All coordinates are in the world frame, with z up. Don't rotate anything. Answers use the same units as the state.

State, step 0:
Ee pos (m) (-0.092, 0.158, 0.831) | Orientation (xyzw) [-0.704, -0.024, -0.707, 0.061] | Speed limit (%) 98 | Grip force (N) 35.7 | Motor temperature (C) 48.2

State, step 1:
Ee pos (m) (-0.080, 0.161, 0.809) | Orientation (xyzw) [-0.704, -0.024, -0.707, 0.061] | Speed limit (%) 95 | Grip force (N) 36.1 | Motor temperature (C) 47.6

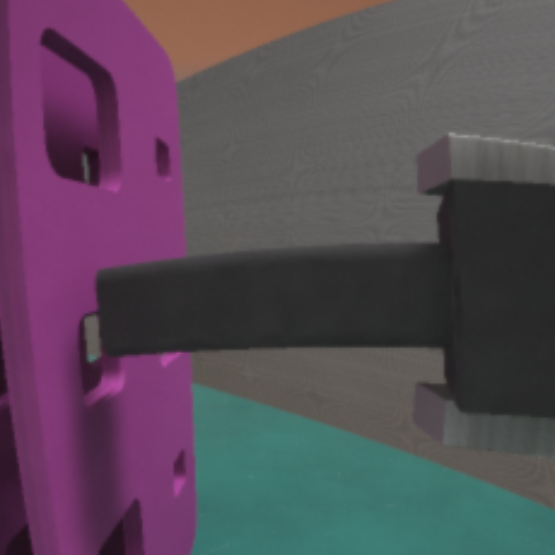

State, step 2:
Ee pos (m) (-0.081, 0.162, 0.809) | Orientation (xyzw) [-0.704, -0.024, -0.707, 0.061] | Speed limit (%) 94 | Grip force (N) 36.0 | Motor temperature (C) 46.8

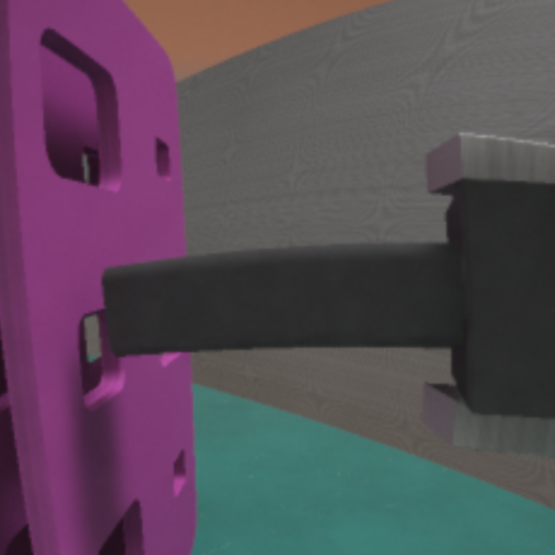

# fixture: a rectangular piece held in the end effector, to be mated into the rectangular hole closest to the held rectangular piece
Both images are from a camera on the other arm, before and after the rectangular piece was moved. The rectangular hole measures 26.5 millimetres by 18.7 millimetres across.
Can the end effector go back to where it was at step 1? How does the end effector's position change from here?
(0.001, -0.001, 0.000)
